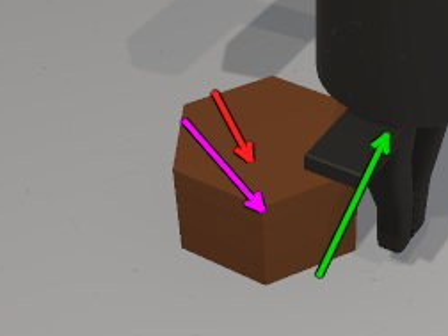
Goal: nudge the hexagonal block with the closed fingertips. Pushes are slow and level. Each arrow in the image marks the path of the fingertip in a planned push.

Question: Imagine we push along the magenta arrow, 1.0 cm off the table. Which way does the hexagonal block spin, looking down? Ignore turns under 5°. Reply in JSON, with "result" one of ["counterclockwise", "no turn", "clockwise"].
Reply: {"result": "counterclockwise"}
